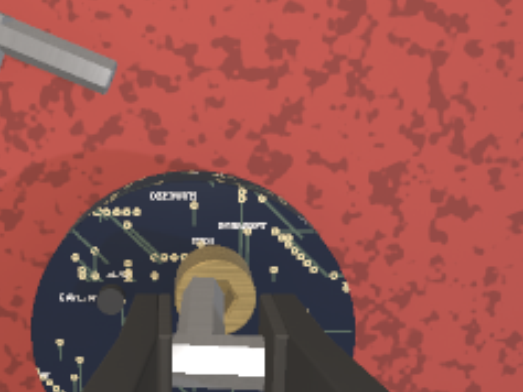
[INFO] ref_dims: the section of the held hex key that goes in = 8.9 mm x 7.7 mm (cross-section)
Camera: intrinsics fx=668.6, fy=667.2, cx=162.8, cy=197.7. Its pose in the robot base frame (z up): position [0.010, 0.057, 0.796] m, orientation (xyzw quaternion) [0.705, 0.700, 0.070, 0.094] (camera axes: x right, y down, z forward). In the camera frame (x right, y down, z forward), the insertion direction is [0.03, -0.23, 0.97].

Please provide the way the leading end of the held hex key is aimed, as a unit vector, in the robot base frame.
[0.00, 0.05, -1.00]

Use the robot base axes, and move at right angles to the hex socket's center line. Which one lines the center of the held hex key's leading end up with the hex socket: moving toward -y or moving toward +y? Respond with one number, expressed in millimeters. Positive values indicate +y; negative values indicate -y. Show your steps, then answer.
Move to the right ≈ 2.6 mm, along [-0.09, 1.00, 0.00]
Move further from the camera ≈ 5.8 mm, along [1.00, 0.09, 0.00]
y: 2.6 × 1.0 + 5.8 × 0.09 = 3.1 mm
=> 3.1

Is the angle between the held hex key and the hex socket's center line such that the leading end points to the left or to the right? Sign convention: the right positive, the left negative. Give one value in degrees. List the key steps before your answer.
Leading end at (203, 293)
30 mm back along its center line: (198, 357)
If it were straight, that would be at (207, 357)
The difference has a component of 8.9 px to the left
At about 5.82 px/mm, that's 8.9 / 5.82 = 1.5 mm
Its rear end leans asin(1.5 / 30) = 3° that way, so its leading end points to the right
=> 3

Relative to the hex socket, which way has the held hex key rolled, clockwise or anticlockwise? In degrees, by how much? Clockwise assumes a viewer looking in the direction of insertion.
1 degree clockwise

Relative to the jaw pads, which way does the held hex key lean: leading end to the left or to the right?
Right

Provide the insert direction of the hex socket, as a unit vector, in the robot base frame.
[0.00, 0.00, -1.00]

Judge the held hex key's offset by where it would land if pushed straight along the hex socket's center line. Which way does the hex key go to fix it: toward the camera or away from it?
Away from the camera, 5.8 mm.

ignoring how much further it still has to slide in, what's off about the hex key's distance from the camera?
it's too close

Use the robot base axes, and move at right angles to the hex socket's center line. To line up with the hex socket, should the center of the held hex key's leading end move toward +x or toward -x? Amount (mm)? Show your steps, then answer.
Move to the right ≈ 2.6 mm, along [-0.09, 1.00, 0.00]
Move further from the camera ≈ 5.8 mm, along [1.00, 0.09, 0.00]
x: 2.6 × -0.09 + 5.8 × 1.0 = 5.6 mm
=> 5.6 mm +x

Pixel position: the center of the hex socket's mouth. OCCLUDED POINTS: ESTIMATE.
(215, 299)

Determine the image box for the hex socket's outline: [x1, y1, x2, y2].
[196, 283, 234, 315]

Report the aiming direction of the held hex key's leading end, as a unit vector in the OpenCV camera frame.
[0.08, -0.23, 0.97]

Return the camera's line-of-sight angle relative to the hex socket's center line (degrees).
22

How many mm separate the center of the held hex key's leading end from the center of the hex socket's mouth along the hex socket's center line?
10.4 mm

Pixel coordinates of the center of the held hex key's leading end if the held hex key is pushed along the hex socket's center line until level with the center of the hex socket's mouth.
(202, 276)
